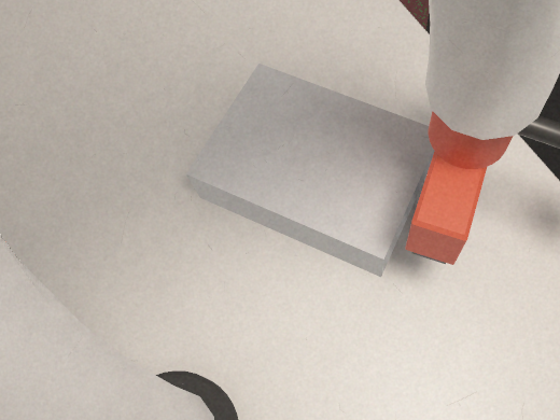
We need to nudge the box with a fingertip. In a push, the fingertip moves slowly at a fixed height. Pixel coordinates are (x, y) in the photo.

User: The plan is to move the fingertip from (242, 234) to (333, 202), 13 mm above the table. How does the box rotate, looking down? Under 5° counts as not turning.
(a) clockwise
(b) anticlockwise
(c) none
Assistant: b
